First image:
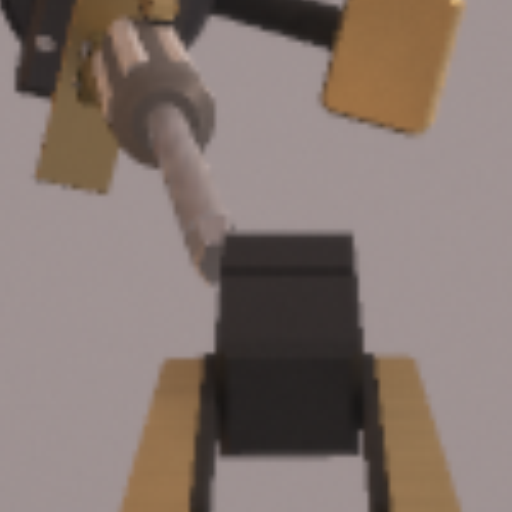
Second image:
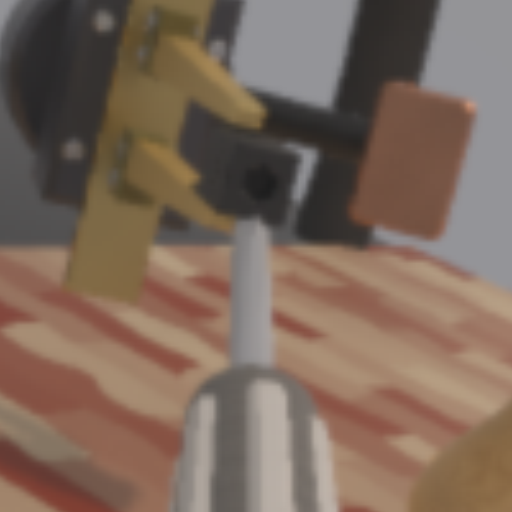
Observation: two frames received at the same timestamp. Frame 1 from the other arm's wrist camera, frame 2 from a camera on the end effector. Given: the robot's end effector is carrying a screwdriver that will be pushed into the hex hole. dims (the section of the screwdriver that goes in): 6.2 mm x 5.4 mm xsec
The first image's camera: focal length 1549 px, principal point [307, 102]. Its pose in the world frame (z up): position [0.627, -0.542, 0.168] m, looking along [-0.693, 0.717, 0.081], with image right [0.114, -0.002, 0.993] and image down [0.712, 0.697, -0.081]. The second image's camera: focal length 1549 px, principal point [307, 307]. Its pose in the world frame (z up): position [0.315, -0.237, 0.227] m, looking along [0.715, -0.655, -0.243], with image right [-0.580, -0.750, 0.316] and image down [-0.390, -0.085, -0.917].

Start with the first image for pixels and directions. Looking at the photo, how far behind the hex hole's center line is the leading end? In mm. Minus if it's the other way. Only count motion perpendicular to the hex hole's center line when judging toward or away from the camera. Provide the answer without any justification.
2.2
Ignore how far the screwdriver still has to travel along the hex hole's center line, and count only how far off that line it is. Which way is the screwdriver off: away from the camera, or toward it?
away
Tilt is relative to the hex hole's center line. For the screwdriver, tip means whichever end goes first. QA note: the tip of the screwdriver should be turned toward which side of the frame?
Left
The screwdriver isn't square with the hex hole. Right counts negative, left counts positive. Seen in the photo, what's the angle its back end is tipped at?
8°
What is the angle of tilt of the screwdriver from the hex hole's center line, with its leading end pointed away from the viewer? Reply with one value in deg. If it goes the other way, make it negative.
-10
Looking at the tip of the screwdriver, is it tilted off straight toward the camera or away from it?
Toward
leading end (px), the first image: [220, 262]
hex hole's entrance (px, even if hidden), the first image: [288, 285]
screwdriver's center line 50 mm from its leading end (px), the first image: [180, 161]
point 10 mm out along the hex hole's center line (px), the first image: [288, 243]
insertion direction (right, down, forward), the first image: [0.01, 0.36, -0.93]
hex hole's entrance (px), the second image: [260, 185]
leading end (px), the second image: [250, 233]
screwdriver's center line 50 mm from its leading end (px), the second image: [250, 338]
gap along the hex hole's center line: 8.9 mm
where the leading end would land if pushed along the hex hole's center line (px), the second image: [240, 224]
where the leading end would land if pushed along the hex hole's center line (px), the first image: [217, 300]
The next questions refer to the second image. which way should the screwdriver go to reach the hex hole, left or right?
right
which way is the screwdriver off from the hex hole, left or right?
left
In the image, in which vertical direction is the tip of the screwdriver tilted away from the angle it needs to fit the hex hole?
Up
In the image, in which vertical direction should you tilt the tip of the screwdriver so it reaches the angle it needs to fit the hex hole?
Down
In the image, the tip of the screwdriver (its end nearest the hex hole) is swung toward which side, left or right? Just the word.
right
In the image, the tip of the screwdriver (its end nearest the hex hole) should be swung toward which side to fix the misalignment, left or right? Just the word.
left
